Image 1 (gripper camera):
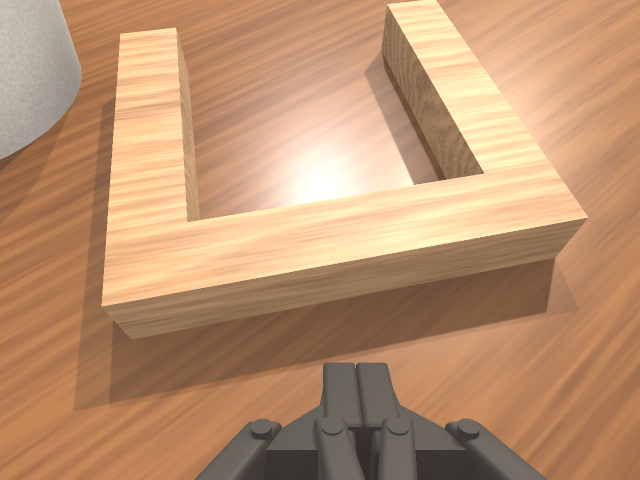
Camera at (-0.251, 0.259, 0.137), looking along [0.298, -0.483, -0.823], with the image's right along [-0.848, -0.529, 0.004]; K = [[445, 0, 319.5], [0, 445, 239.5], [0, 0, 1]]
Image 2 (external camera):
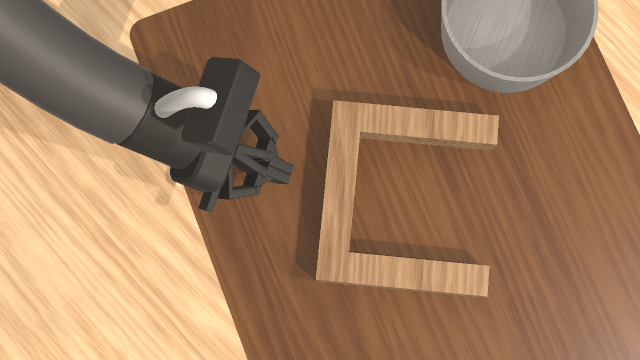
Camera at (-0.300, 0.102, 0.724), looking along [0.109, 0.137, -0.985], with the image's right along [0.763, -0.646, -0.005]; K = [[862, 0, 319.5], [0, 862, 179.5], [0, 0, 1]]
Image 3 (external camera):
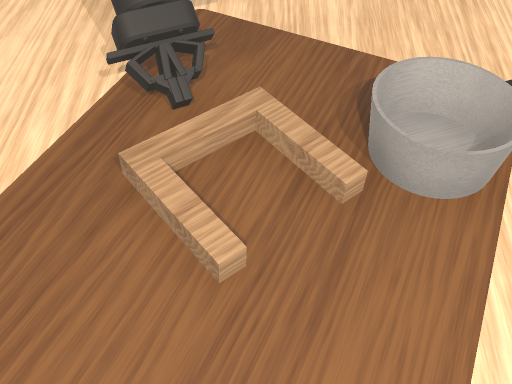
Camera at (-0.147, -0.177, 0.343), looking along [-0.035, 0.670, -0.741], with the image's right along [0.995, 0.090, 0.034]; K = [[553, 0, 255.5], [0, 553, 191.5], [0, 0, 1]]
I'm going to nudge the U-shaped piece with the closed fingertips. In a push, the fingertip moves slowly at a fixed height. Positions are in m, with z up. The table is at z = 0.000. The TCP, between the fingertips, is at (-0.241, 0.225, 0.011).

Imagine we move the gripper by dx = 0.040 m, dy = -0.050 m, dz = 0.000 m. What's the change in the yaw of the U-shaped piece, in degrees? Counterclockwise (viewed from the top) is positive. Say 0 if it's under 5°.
0
